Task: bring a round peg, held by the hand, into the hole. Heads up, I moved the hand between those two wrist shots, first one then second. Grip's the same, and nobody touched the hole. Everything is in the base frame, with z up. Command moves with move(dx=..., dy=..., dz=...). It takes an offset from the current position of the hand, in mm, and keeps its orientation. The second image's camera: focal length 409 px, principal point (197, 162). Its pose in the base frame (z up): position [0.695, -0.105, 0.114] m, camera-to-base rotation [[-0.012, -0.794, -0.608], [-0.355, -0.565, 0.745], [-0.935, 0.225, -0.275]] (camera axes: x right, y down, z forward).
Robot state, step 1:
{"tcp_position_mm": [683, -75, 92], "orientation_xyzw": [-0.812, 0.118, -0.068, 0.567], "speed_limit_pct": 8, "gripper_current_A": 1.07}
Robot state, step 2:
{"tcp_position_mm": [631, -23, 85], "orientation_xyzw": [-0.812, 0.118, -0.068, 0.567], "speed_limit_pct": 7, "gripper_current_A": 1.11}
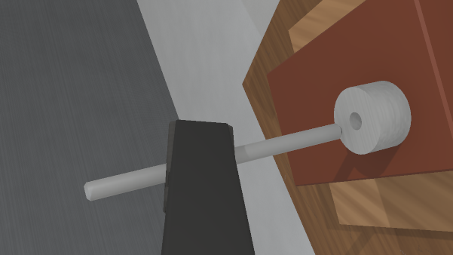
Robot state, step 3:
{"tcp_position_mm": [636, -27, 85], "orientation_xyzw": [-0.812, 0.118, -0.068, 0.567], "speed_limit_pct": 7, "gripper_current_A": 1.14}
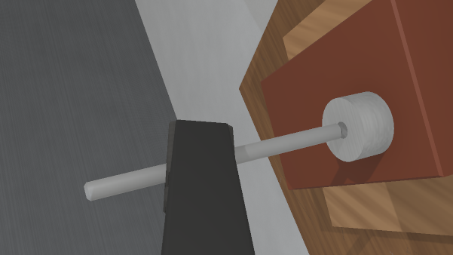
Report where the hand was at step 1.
[683, -75, 92]
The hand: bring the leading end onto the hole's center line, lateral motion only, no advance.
move(dx=0, dy=0, dz=0)
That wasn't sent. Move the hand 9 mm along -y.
move(dx=0, dy=-9, dz=0)
